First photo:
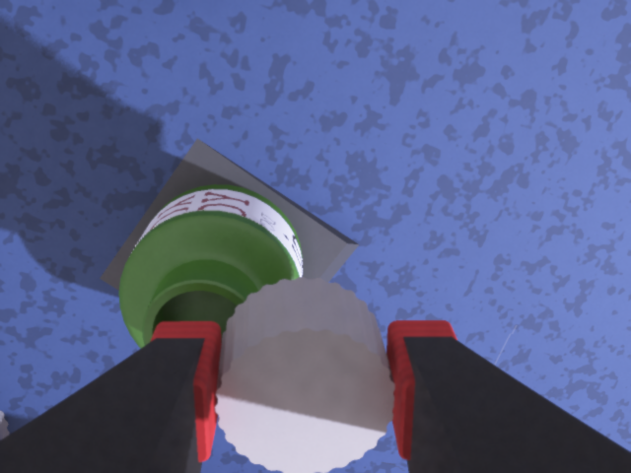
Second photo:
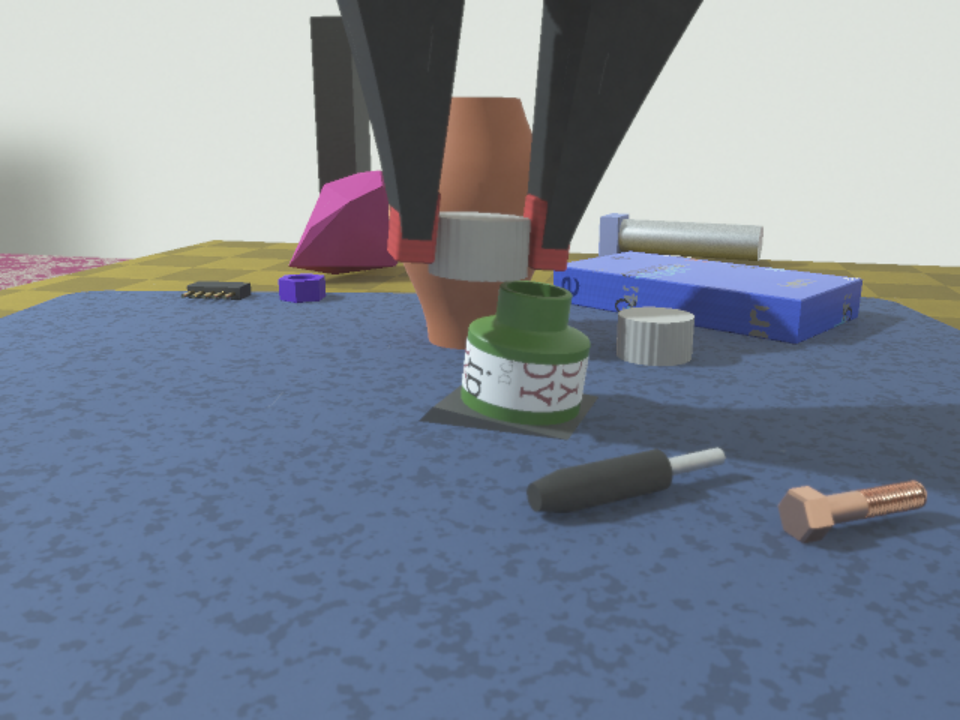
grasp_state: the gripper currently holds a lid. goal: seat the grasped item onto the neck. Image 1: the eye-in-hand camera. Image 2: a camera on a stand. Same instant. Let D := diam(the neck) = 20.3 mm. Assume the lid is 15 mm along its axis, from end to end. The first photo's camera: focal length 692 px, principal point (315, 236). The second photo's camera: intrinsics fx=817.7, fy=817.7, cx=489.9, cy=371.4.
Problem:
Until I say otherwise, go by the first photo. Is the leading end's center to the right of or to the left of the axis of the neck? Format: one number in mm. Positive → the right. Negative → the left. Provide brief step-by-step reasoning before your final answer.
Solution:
Leading end at (301, 347), neck at (201, 335)
Gap along the axis ≈ 3.3 mm
Pushed straight on, it lands at (301, 338)
Its miss has a component of 100.0 px to the right
Scale that way ≈ 5.87 px/mm
Offset = 100.0 / 5.87 = 17.0 mm
=> 17.0

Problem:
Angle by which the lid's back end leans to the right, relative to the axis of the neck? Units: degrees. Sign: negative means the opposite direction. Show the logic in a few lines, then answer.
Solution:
Leading end at (301, 347)
10 mm back along its center line: (304, 384)
If it were straight, that would be at (301, 379)
The difference has a component of 3.8 px to the right
At about 6.5 px/mm, that's 3.8 / 6.5 = 0.6 mm
Its back end leans asin(0.6 / 10) = 3° that way, so its leading end points to the left
=> 3

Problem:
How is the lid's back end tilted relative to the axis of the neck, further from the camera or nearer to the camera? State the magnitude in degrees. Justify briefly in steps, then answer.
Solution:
If it were straight, the lid would be seen about 29° from end-on
It's seen about 34° from end-on
Its back end leans 34 - 29 = 5° further from the camera, so its leading end points nearer to the camera
=> Further, 5°
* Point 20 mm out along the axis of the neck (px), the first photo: (181, 401)
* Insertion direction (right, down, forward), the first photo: [-0.02, -0.34, 0.94]
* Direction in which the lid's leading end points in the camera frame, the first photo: [-0.06, -0.42, 0.91]
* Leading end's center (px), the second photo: (477, 273)
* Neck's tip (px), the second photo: (536, 289)
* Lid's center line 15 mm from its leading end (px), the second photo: (480, 217)
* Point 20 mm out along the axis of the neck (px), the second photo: (546, 216)
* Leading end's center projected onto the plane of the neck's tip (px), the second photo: (476, 285)
